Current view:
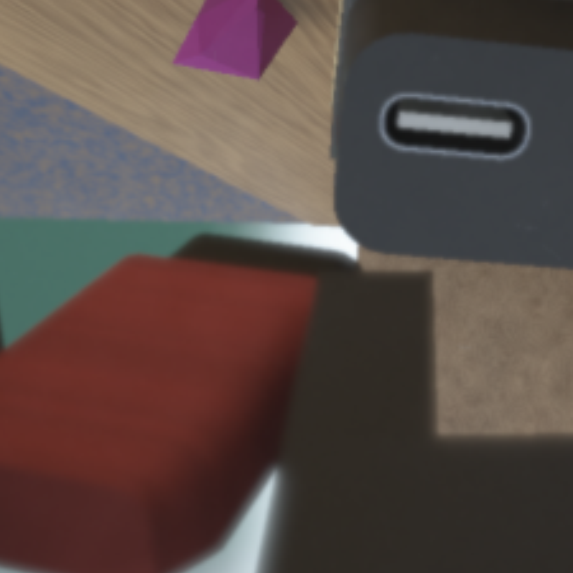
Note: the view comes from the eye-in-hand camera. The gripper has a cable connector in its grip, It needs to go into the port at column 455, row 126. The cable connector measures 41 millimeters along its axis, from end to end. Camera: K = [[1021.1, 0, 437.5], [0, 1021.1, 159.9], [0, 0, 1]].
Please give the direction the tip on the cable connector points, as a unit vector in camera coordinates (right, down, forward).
[0.27, -0.33, 0.90]
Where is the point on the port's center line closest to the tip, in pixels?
(493, 255)
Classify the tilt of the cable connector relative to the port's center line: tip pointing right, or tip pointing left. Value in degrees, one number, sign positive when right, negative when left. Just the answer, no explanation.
20
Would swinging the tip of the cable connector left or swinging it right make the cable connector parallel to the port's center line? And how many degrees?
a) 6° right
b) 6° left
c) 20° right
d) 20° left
d
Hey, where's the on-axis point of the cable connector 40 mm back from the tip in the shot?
(36, 518)
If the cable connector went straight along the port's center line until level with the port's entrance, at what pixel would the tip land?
(295, 137)
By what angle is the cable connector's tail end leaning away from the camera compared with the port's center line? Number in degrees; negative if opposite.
-1
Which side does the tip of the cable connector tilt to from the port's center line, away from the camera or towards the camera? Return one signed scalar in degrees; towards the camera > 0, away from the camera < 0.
-1
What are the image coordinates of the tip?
(274, 271)
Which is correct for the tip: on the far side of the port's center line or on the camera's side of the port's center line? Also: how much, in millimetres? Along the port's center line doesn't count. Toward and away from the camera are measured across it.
0.0 mm
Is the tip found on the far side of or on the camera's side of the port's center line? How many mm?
0.0 mm
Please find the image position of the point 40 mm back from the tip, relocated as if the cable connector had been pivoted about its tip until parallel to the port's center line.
(232, 536)
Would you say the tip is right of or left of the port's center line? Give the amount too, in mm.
left, 23.2 mm
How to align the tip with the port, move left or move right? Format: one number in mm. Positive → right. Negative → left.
23.2
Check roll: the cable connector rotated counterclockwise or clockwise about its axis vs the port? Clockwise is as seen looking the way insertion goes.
counterclockwise
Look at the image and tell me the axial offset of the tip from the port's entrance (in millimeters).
42.4 mm
